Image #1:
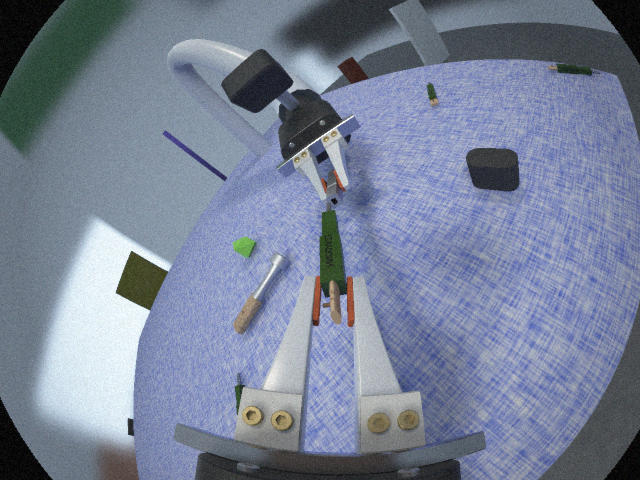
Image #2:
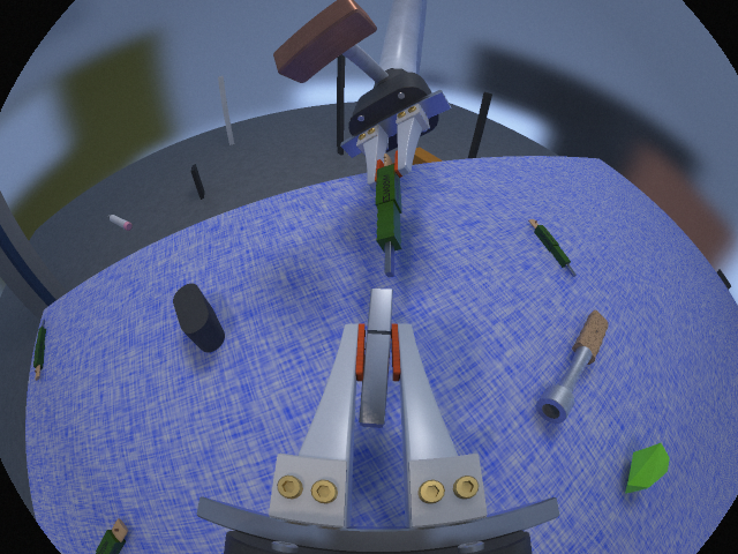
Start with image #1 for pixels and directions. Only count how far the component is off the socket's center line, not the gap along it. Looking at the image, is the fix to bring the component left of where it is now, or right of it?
The fix is to bring it right.

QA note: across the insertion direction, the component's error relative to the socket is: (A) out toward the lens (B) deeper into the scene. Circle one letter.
A

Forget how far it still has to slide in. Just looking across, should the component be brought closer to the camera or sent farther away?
farther away

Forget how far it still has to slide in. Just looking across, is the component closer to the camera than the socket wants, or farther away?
closer

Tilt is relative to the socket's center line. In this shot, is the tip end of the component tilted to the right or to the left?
It's tilted to the left.

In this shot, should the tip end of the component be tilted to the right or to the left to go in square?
It should be tilted to the right.

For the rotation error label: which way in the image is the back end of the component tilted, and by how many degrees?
Right, 4°
